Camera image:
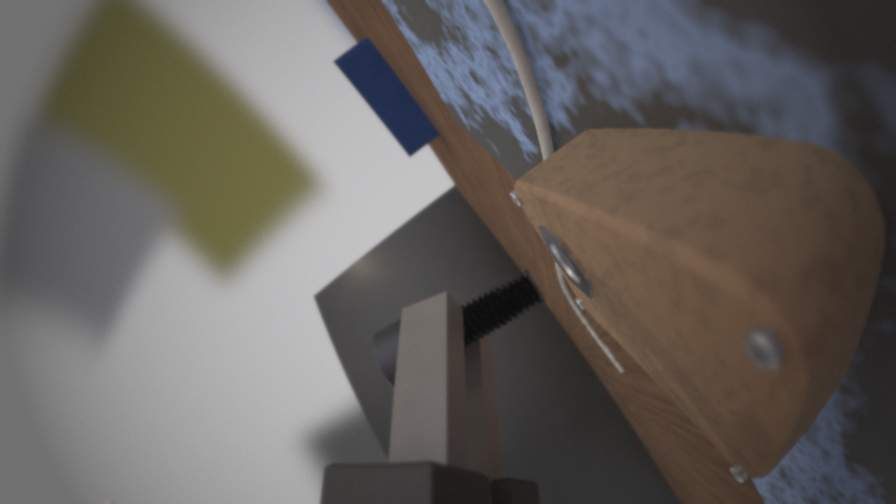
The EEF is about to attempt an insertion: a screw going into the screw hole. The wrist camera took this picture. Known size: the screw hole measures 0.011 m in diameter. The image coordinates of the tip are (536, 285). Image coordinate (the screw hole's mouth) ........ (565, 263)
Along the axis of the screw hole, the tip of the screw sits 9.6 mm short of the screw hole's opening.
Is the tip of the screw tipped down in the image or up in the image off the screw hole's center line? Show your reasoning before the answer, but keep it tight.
Tip at (536, 285)
30 mm back along its center line: (430, 343)
If it were straight, that would be at (436, 356)
The difference has a component of 13.5 px up in the image
At about 3.96 px/mm, that's 13.5 / 3.96 = 3.4 mm
Its rear end leans asin(3.4 / 30) = 7° that way, so its tip points down in the image
Answer: down

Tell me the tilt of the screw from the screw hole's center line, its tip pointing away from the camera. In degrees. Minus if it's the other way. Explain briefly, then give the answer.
Tip at (536, 285)
30 mm back along its center line: (430, 343)
If it were straight, that would be at (436, 356)
The difference has a component of 1.3 px farther from the camera
At about 1.18 px/mm, that's 1.3 / 1.18 = 1.1 mm
Its rear end leans asin(1.1 / 30) = 2° that way, so its tip points closer to the camera
Answer: -2

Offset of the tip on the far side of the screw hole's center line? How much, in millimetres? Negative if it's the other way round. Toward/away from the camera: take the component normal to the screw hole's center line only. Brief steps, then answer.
Tip at (536, 285), screw hole at (565, 263)
Gap along the axis ≈ 9.6 mm
Pushed straight in, it lands at (568, 261)
Its miss has a component of 3.3 px closer to the camera
Scale that way ≈ 0.73 px/mm
Offset = 3.3 / 0.73 = 4.5 mm
Answer: -4.5

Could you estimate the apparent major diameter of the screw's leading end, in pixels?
40 px

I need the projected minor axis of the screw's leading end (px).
1 px

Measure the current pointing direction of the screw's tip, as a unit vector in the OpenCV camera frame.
[0.85, -0.50, -0.16]

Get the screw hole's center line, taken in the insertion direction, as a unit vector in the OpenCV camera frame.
[0.80, -0.59, -0.10]

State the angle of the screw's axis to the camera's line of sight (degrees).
88°
